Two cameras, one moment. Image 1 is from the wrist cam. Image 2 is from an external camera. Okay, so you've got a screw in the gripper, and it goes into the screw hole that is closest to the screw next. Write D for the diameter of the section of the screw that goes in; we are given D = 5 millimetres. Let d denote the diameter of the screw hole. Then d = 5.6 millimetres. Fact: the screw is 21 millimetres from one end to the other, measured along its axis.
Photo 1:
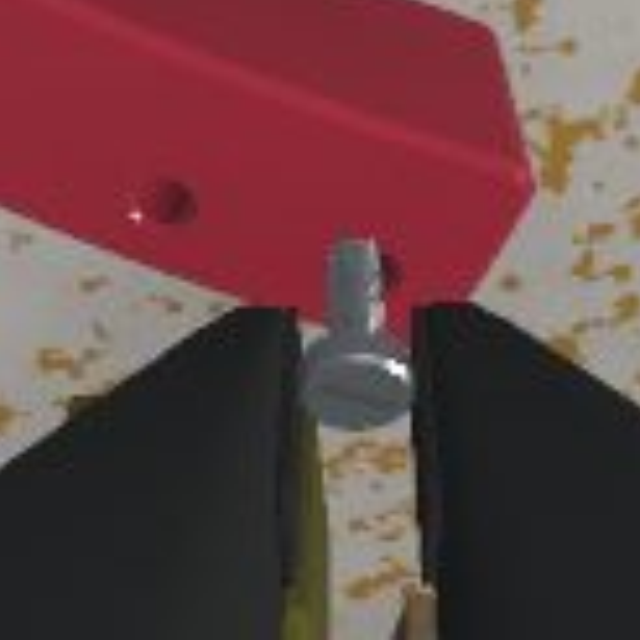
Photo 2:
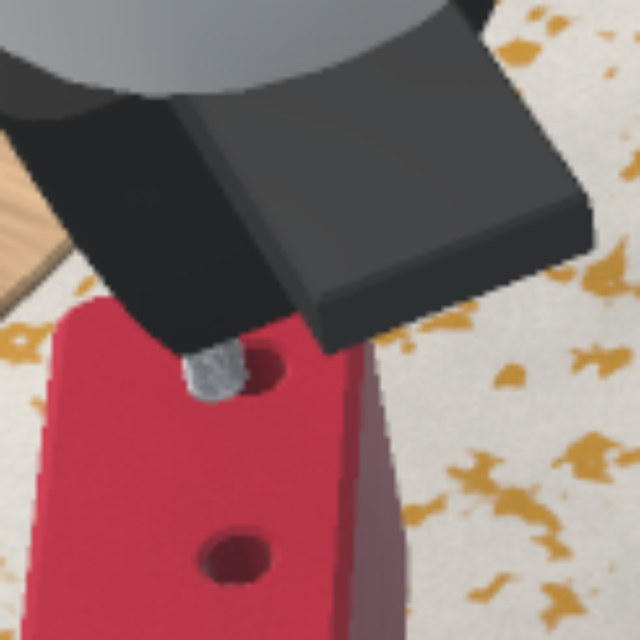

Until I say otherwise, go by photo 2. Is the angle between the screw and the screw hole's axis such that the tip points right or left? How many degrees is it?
Hard to tell from this view: probably between 17.0° left and 12.0° right. I'd look again from closer, or from another side.

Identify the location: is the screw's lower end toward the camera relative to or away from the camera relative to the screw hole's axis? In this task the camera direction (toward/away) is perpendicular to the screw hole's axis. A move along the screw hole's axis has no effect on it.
Toward

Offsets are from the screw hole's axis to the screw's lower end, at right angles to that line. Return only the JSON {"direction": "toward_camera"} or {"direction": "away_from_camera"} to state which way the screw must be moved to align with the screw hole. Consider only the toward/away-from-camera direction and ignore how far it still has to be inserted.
{"direction": "away_from_camera"}

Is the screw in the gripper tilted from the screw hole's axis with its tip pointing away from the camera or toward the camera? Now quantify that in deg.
Unclear from this view: probably between 16.0° toward and 13.0° away. I'd look again from closer, or from another side.

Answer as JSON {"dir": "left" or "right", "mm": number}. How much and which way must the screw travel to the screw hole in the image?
{"dir": "right", "mm": 3.0}

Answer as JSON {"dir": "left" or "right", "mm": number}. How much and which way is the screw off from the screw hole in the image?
{"dir": "left", "mm": 3.0}
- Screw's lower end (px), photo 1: [354, 256]
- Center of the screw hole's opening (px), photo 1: [368, 275]
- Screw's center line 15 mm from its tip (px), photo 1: [355, 353]
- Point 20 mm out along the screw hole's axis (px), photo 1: [372, 408]
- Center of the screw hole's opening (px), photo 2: [251, 367]
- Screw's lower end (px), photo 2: [217, 382]
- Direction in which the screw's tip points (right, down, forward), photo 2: [0.01, 0.80, 0.60]
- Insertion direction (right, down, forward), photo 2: [0.01, 0.80, 0.60]
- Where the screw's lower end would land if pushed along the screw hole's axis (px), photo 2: [219, 392]
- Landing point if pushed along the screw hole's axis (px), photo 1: [354, 249]
